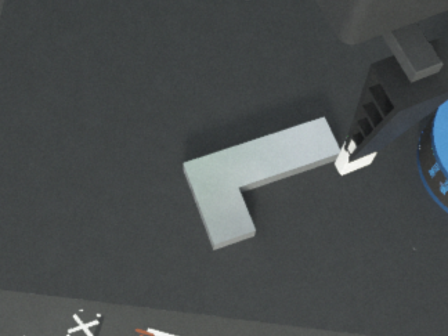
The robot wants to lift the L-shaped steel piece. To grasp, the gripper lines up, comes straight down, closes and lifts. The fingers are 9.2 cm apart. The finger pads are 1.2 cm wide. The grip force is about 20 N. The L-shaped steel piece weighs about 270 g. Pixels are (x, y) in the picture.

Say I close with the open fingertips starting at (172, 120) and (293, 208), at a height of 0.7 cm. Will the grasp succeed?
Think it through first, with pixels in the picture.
Way in: clear.
The fingers overlap it by 0.4 cm from their tips.
Width at the pads: 3.6 cm
Once gripped, the pads press on it about 5° from head-on.
Weight: about 270 g
Center of mass: (253, 174), 1.0 cm horizontally from the middle of where it's gripped
The pads can hold that.
Answer: Yes
